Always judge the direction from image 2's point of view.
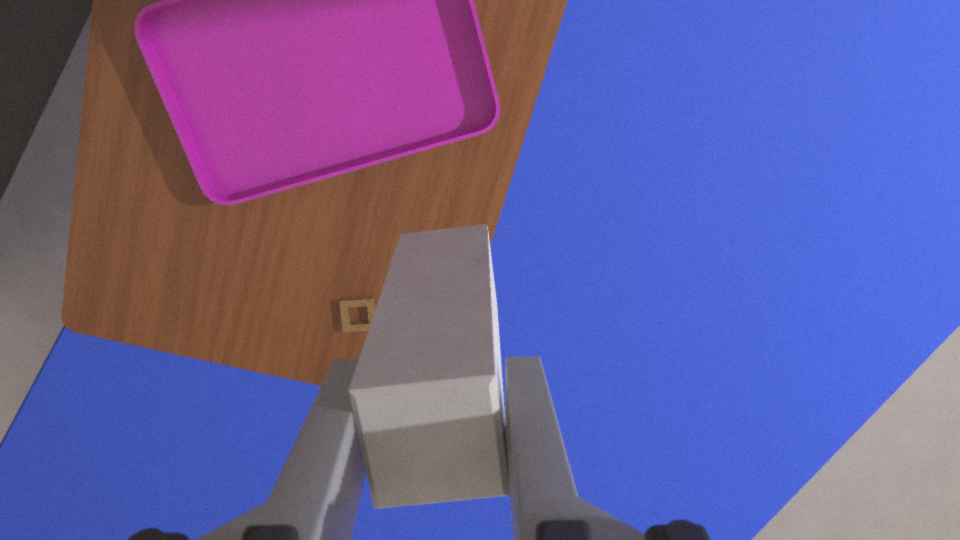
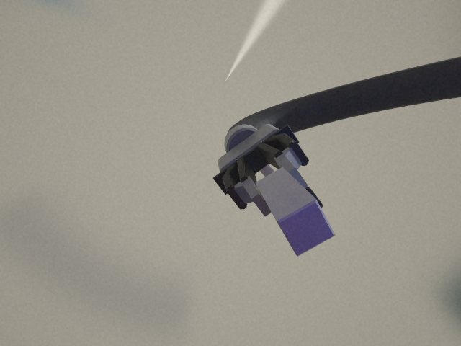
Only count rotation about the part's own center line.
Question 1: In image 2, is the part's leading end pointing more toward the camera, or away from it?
Toward

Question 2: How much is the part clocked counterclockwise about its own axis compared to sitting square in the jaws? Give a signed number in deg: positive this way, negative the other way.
-6

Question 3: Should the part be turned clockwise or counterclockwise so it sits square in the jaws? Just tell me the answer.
Counterclockwise
